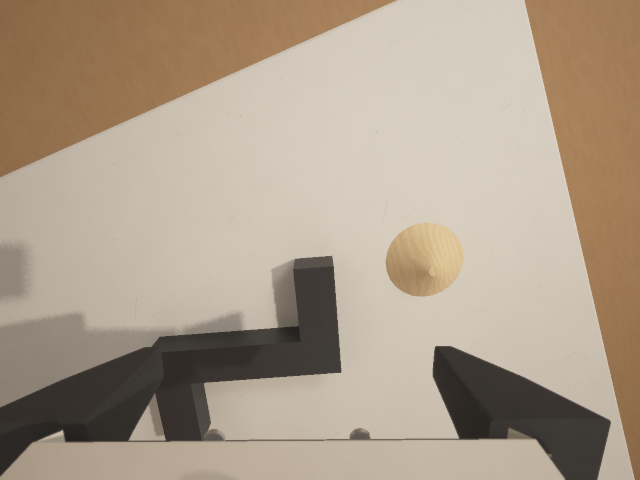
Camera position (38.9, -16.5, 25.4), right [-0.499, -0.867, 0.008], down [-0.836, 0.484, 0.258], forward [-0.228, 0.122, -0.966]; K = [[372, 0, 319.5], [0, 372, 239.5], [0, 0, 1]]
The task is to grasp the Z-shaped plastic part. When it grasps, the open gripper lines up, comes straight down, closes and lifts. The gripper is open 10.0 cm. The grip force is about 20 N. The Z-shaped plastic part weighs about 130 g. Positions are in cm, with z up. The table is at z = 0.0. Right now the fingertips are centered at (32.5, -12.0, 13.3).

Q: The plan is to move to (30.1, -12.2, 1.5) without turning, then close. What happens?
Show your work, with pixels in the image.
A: Open fingertips: (253, 287) and (399, 287)
Their height above the table: 1.5 cm
Way in: clear.
The fingers overlap it by 0.8 cm from their tips.
Width at the pads: 2.6 cm
Once gripped, the pads press on it head-on.
Weight: about 130 g
Center of mass: (247, 354), 7.3 cm horizontally from the middle of where it's gripped
The pads can hold that.
Answer: It's held firmly, and lifts cleanly.

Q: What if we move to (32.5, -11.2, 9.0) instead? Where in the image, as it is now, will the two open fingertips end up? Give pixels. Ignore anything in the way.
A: (184, 318) and (391, 317)

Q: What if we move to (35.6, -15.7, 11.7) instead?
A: (210, 229) and (474, 229)

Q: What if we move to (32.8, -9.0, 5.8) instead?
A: (168, 305) and (343, 305)

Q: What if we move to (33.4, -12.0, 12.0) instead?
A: (161, 326) and (414, 325)
